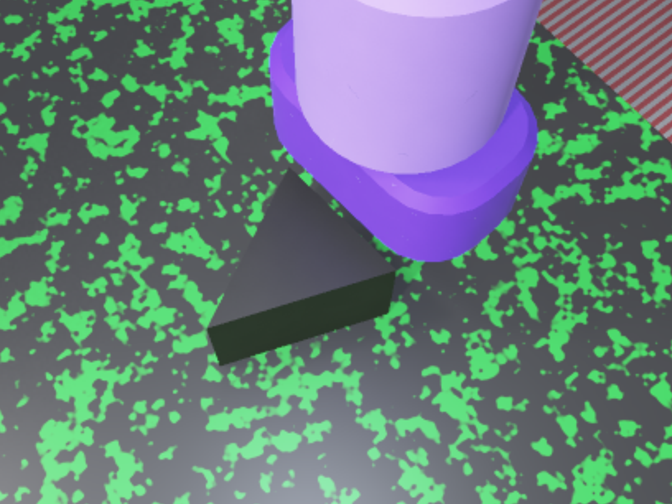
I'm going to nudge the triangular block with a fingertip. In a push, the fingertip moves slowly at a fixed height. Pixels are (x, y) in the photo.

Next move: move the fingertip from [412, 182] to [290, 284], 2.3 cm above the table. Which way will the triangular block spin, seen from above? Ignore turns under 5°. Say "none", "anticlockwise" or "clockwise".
none
